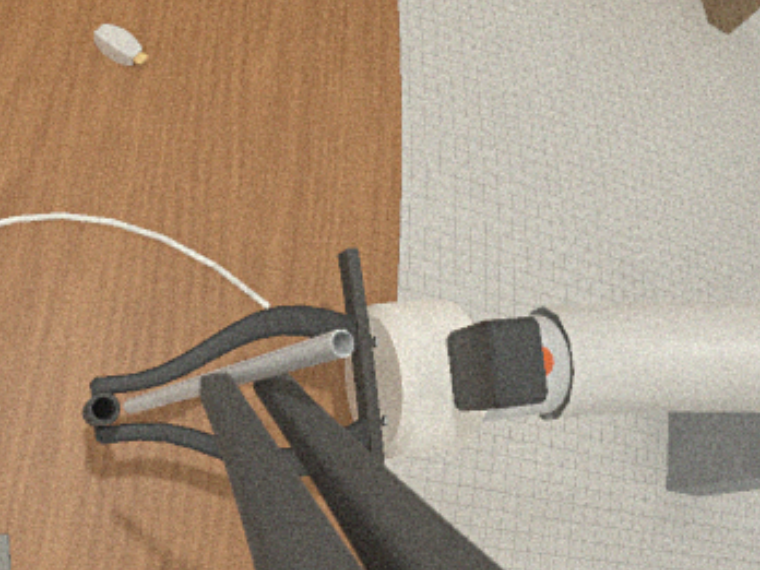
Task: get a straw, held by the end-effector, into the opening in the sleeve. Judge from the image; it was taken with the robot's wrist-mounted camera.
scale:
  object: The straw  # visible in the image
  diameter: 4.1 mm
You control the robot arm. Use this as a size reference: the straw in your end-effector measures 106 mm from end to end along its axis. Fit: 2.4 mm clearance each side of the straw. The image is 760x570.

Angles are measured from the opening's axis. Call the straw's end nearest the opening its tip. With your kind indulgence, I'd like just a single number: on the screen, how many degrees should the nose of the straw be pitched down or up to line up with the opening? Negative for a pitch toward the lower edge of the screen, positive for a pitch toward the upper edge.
+2.9°
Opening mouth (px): [103, 408]
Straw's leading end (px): [130, 406]

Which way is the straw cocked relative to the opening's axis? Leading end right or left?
Left

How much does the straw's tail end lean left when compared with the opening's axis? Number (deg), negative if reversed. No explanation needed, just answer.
-11.4

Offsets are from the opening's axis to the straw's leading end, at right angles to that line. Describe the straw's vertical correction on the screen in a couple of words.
Move it up

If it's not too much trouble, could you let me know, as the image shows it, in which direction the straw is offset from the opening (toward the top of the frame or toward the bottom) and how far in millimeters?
Toward the bottom of the frame, 1.6 mm
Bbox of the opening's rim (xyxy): [91, 396, 115, 420]
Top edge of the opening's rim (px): [103, 396]
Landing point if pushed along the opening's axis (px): [112, 412]
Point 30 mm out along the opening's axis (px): [109, 405]

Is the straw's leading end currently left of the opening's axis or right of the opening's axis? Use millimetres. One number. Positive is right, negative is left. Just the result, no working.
3.2

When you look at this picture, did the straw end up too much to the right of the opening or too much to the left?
right
